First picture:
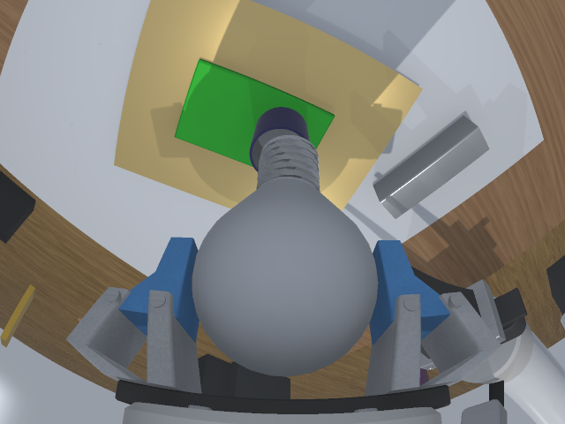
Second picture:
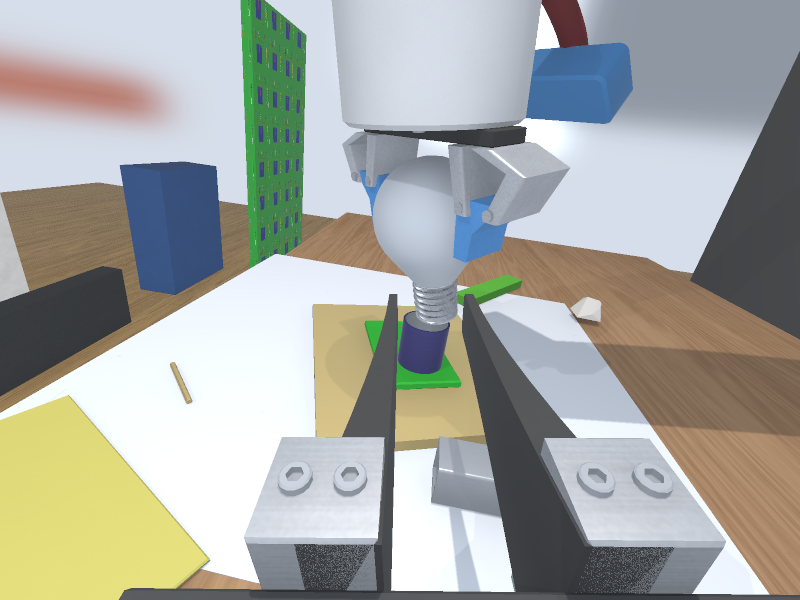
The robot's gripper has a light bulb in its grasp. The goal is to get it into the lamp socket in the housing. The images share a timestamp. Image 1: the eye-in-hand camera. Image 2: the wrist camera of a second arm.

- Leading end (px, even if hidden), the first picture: (289, 155)
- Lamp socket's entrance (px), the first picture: (280, 155)
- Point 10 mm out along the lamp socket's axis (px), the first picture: (279, 165)
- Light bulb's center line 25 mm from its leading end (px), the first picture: (287, 199)
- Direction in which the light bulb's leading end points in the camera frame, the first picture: [0.04, -0.80, 0.60]
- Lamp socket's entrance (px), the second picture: (426, 320)
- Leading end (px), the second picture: (436, 313)
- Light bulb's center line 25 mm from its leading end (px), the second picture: (434, 277)
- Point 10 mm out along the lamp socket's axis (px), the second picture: (429, 306)
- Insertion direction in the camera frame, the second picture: [-0.13, 0.91, 0.40]
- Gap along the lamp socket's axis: 6.6 mm
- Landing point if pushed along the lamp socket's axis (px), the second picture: (434, 322)
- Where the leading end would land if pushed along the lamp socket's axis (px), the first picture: (289, 149)
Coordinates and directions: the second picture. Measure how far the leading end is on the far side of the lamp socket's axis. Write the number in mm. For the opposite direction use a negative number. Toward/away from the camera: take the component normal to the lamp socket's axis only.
-0.7
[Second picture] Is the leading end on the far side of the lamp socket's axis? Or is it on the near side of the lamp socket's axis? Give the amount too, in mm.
0.7 mm to the near side
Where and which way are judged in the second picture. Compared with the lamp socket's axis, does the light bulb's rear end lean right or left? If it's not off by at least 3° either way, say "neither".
Left
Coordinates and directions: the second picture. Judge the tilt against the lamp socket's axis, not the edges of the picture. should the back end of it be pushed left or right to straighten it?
right
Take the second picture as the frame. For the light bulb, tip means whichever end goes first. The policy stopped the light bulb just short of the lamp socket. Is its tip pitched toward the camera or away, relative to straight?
Its tip is pitched away from the camera.
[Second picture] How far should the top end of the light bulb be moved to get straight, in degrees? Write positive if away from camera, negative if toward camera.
+11°
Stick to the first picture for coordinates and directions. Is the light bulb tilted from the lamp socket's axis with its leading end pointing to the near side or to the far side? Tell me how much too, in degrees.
16° to the near side
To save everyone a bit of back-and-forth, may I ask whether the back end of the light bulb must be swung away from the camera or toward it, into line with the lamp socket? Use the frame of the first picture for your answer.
Toward
